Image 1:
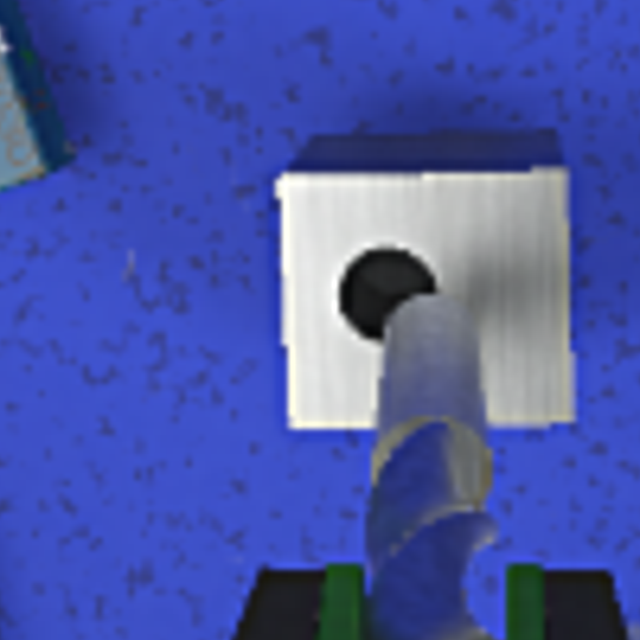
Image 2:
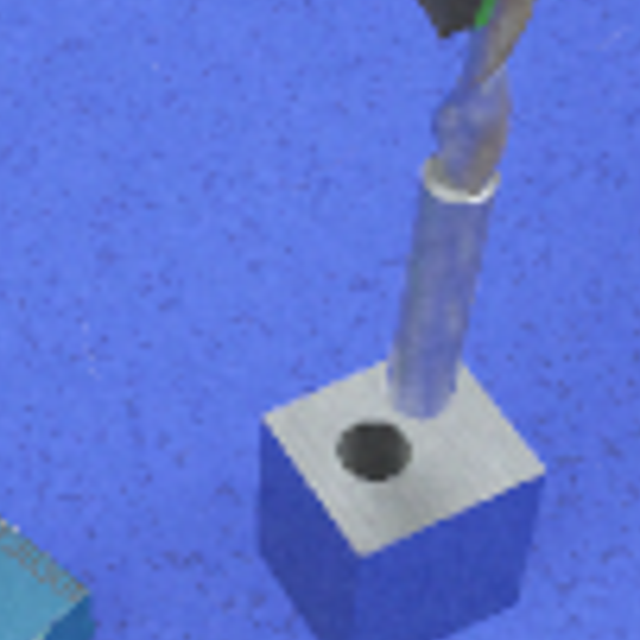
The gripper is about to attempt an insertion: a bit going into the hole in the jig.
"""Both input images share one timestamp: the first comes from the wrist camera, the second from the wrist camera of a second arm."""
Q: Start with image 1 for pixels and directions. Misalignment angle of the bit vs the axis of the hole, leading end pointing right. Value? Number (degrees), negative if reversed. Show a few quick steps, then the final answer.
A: Leading end at (431, 338)
50 mm back along its center line: (431, 510)
If it were straight, that would be at (404, 505)
The difference has a component of 27.2 px right
At about 15.11 px/mm, that's 27.2 / 15.11 = 1.8 mm
Its rear end leans asin(1.8 / 50) = 2° that way, so its leading end points left
=> -2
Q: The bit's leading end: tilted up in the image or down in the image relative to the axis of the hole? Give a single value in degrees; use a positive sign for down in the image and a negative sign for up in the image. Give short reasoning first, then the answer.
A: Leading end at (431, 338)
50 mm back along its center line: (431, 510)
If it were straight, that would be at (404, 505)
The difference has a component of 4.7 px down in the image
At about 14.14 px/mm, that's 4.7 / 14.14 = 0.3 mm
Its rear end leans asin(0.3 / 50) = 0° that way
=> 0
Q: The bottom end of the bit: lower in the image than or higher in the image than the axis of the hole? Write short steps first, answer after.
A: Leading end at (431, 338), hole at (387, 295)
Gap along the axis ≈ 11.1 mm
Pushed straight in, it lands at (434, 312)
Its miss has a component of 16.4 px down in the image
Scale that way ≈ 10.05 px/mm
Offset = 16.4 / 10.05 = 1.6 mm
=> Lower
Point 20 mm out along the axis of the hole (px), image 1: (374, 342)
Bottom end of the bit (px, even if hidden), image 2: (418, 396)
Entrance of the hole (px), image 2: (374, 450)
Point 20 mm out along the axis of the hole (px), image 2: (384, 357)
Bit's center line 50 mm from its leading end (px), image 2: (470, 124)
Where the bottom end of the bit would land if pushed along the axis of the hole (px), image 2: (411, 446)
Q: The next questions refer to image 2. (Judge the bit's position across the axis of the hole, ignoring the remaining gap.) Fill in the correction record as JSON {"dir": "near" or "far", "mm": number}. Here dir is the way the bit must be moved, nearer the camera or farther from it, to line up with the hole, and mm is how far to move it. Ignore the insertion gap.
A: {"dir": "near", "mm": 1.3}
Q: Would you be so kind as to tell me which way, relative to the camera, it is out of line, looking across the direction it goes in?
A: Away from the camera
